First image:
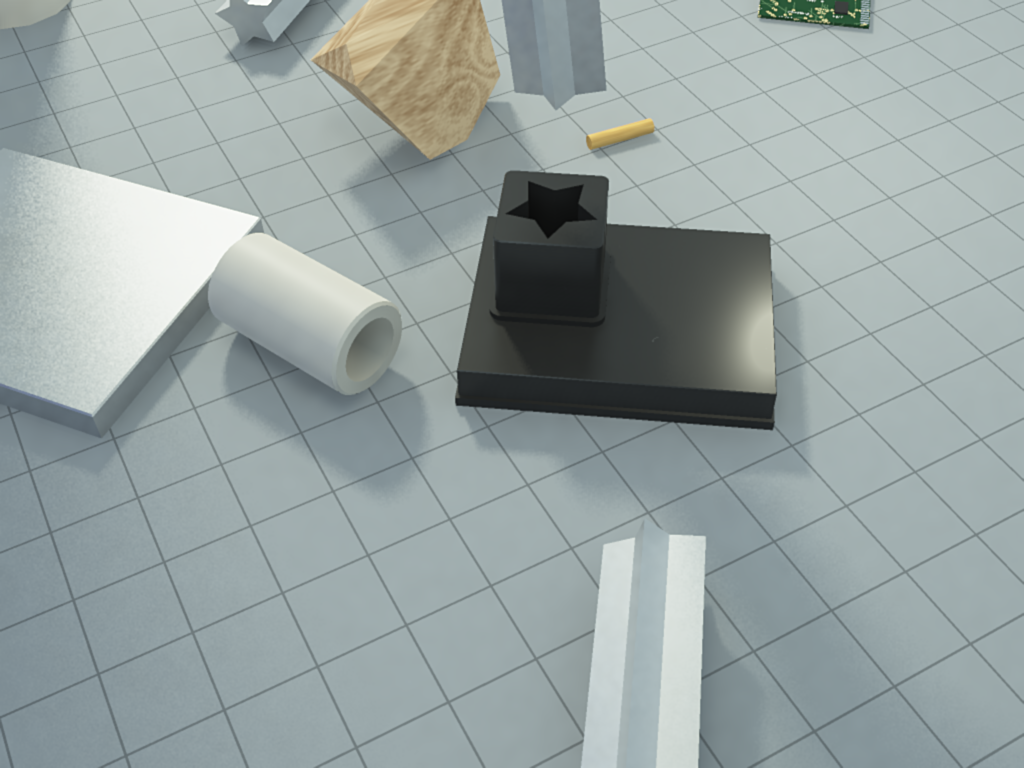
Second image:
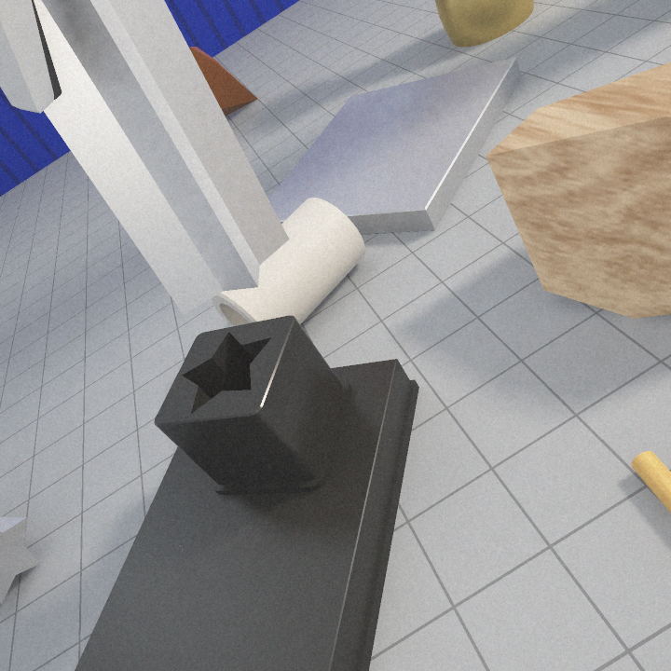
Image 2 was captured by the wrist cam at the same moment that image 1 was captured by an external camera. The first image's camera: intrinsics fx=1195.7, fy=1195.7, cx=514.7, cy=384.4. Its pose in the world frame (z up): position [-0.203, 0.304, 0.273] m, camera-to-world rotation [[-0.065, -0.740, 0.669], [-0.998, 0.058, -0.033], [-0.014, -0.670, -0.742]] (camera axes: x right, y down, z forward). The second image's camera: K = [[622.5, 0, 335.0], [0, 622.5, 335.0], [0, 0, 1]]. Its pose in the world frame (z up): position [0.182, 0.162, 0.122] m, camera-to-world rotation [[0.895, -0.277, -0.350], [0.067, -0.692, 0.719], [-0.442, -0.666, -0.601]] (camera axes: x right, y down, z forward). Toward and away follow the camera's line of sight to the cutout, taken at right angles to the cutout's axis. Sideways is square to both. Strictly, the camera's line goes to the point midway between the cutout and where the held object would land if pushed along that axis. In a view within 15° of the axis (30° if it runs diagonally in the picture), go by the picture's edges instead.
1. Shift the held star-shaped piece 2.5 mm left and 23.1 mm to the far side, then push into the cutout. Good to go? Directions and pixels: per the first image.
No. That move goes the wrong way. Tilt the held star-shaped piece's top 6.3 deg right, pivoting on its bottom. Twist it 2.3 deg counterclockwise, as seen from its top. Shift the held star-shaped piece 2.5 mm left and 23.1 mm to the near side. Then slide it straight in.

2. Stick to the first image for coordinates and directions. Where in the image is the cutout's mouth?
(552, 207)

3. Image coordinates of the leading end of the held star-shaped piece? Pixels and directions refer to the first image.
(562, 83)

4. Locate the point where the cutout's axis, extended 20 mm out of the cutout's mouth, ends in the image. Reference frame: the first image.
(553, 156)

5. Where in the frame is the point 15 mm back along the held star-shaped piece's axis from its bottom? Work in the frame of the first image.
(557, 40)

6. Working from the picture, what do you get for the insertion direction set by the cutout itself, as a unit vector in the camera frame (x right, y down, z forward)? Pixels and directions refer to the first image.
[0.01, 0.67, 0.74]

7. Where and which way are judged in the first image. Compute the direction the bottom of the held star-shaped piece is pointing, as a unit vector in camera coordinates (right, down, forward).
[0.12, 0.69, 0.71]

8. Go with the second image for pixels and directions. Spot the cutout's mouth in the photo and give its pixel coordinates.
(224, 368)

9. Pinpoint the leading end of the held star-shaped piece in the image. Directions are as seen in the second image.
(229, 271)

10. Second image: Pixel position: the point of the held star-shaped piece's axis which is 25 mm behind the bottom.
(170, 172)

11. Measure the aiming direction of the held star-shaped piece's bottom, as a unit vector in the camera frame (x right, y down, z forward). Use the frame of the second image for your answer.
[0.40, 0.75, 0.53]

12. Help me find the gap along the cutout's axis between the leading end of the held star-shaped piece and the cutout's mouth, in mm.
30.7 mm

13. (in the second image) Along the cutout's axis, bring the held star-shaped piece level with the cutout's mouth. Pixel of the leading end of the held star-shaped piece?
(295, 359)

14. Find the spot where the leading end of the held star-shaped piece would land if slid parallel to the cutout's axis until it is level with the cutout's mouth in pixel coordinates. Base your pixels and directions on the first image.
(560, 162)
